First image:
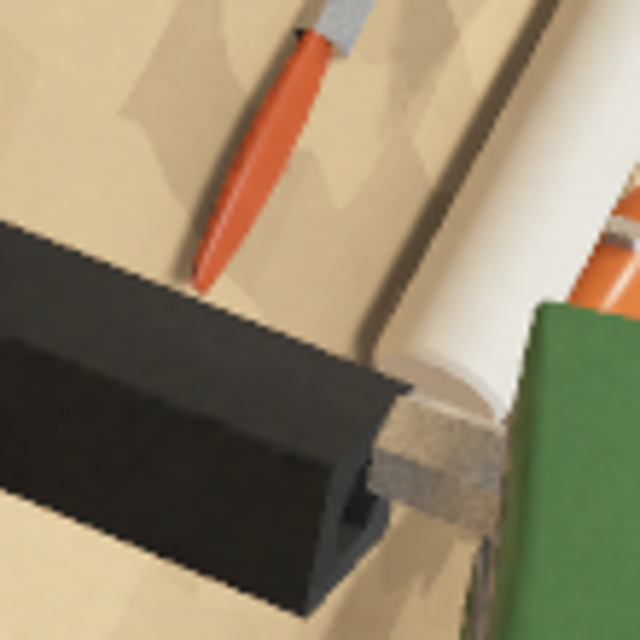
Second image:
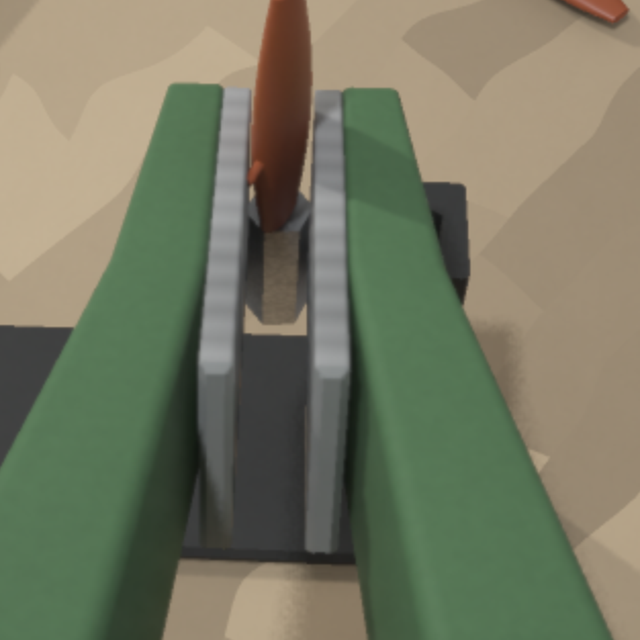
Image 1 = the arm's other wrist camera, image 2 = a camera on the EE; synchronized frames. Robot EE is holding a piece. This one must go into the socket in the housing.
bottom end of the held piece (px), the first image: [390, 440]
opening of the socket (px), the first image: [361, 502]
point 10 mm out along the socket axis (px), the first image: [541, 577]
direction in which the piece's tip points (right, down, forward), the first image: [-0.92, -0.36, 0.17]
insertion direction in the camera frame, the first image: [-0.90, -0.38, 0.20]
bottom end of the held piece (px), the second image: [276, 303]
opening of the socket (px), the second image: [413, 228]
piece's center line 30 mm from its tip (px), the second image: [284, 35]
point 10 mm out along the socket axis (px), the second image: [424, 155]
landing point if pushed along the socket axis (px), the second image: [275, 333]
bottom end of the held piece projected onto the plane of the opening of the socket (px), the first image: [297, 402]

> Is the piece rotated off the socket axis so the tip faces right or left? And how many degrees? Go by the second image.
0°

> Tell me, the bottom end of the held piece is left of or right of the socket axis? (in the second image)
left

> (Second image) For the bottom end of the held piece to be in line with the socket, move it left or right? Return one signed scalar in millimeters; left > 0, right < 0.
-11

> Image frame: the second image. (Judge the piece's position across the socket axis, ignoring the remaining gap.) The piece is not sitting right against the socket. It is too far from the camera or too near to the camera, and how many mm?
Too near to the camera, by 12 mm.

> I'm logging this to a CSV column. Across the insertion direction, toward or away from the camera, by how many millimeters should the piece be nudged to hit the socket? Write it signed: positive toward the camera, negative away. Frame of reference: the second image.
-12

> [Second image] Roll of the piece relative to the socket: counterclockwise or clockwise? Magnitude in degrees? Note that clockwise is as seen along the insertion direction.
clockwise, 24°

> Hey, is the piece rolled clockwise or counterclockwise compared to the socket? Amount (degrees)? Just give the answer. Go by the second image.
clockwise, 24°

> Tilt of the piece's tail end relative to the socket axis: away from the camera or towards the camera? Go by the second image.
away

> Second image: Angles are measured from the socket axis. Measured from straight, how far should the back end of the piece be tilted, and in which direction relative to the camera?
2°, toward the camera

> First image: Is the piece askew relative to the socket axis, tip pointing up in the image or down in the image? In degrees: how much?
down, 1°

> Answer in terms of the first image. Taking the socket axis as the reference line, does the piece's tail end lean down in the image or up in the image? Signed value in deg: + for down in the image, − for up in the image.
-1
